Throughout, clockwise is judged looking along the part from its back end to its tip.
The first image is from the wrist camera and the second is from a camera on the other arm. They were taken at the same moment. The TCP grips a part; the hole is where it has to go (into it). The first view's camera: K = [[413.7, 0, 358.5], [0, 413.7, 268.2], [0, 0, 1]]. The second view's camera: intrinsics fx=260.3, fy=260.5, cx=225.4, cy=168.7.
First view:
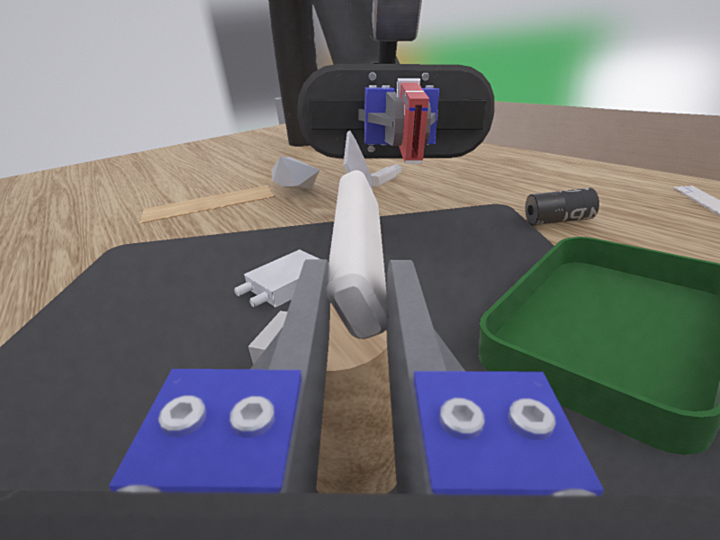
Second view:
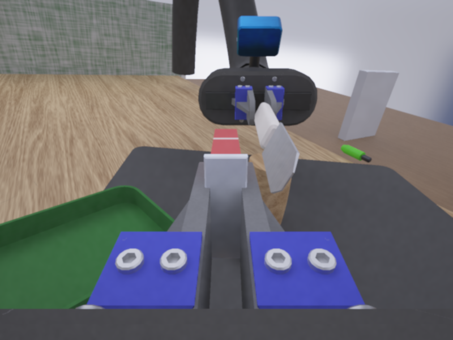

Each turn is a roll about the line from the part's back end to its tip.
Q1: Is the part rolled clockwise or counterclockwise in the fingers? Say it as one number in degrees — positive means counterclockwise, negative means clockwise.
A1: 25
